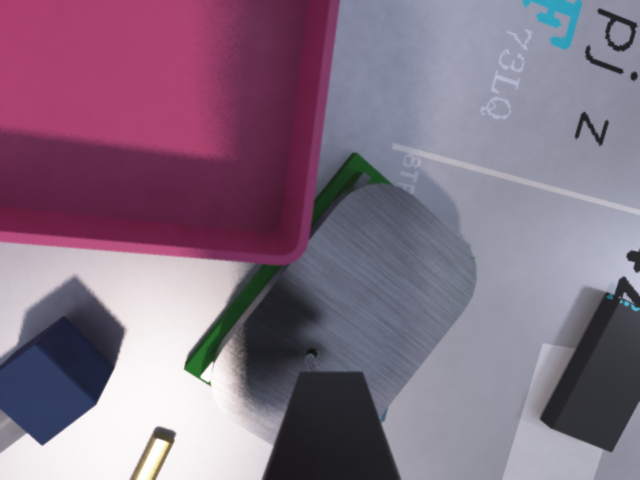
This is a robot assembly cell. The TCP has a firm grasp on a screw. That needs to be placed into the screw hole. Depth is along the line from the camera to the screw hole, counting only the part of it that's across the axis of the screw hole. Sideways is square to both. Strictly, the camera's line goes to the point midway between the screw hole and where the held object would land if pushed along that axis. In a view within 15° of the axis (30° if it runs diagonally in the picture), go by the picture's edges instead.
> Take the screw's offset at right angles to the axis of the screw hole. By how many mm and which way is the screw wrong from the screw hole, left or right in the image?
1.1 mm left
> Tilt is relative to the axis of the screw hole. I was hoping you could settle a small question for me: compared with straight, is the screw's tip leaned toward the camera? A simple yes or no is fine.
Yes
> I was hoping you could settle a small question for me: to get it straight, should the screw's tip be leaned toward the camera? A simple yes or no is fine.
No
